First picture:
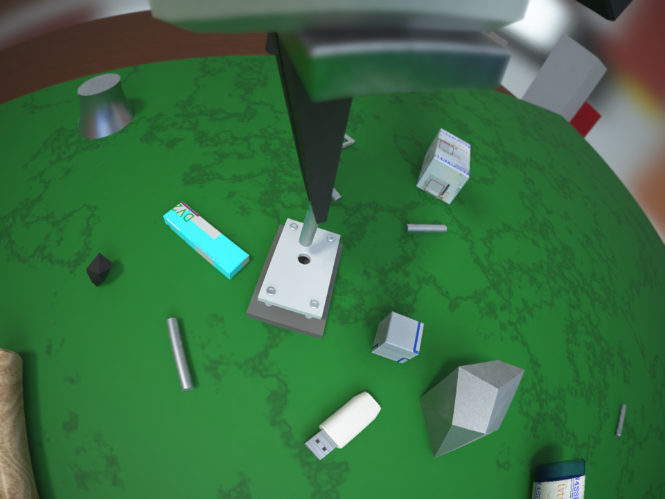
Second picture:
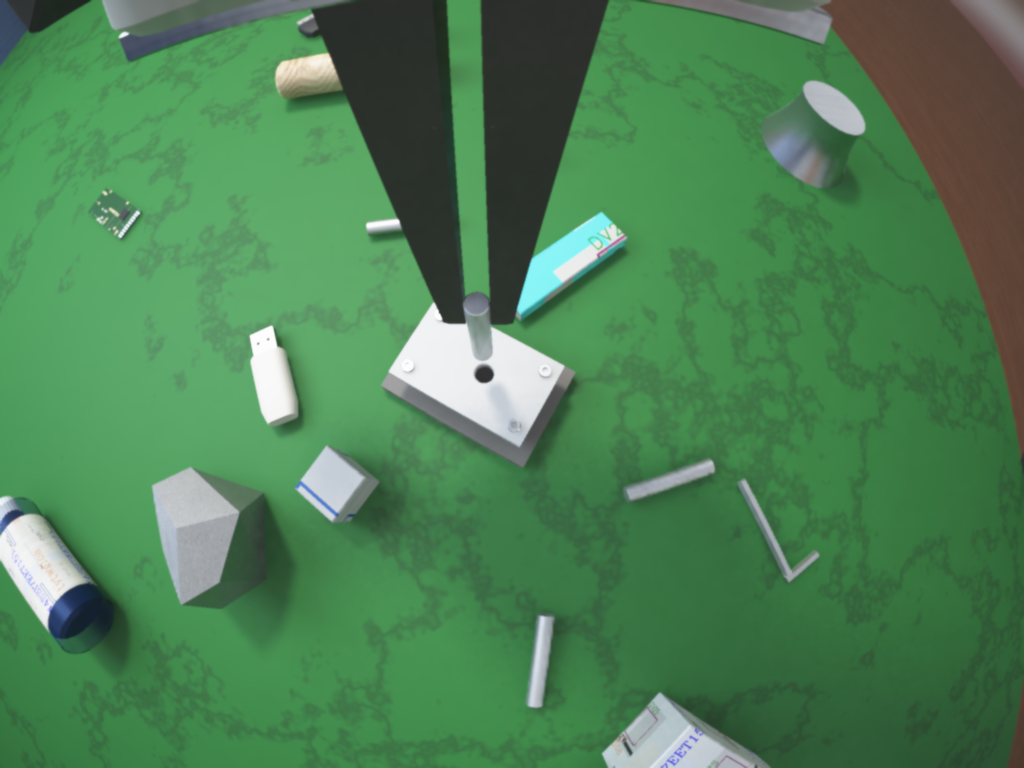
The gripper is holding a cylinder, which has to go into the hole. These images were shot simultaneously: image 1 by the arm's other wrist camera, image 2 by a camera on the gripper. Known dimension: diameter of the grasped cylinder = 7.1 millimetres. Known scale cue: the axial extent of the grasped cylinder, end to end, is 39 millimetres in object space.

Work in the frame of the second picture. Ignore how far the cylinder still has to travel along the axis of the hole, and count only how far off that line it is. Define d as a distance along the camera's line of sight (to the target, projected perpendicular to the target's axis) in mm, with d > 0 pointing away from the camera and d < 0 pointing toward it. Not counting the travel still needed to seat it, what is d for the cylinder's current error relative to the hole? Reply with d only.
2.7
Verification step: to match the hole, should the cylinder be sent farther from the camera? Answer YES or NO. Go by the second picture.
NO
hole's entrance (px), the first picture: (304, 258)
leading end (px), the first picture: (305, 241)
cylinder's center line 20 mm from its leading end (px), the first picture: (313, 217)
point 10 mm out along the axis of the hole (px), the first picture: (307, 248)
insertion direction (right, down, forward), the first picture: [-0.26, 0.56, 0.79]
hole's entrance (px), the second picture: (484, 373)
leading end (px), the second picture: (482, 351)
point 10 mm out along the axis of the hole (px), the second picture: (483, 365)
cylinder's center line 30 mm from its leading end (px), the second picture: (478, 317)
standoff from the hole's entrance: 17.2 mm
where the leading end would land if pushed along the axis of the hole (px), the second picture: (484, 366)
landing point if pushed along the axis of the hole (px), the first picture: (300, 258)
